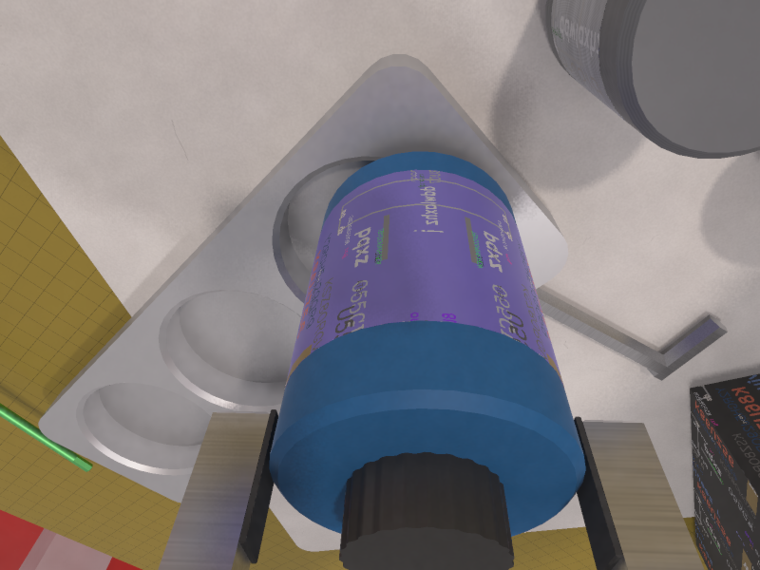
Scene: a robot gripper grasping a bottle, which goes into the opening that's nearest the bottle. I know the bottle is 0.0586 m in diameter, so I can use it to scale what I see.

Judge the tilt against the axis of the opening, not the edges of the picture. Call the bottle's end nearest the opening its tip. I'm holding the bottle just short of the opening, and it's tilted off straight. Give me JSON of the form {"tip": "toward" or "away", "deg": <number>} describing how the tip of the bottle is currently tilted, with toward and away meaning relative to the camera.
{"tip": "toward", "deg": 6}
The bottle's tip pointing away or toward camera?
toward
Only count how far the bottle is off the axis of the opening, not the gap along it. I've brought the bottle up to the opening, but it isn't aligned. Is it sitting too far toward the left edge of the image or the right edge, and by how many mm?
The right edge, 14 mm
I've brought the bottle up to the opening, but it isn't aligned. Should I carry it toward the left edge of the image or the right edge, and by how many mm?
The left edge, 14 mm
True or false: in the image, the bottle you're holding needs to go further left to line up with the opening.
True
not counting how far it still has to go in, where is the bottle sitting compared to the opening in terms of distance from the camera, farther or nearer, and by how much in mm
nearer, 9 mm
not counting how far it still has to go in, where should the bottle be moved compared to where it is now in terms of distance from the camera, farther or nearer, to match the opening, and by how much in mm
farther, 9 mm
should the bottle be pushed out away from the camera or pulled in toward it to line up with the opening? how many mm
pushed out away from the camera, 9 mm
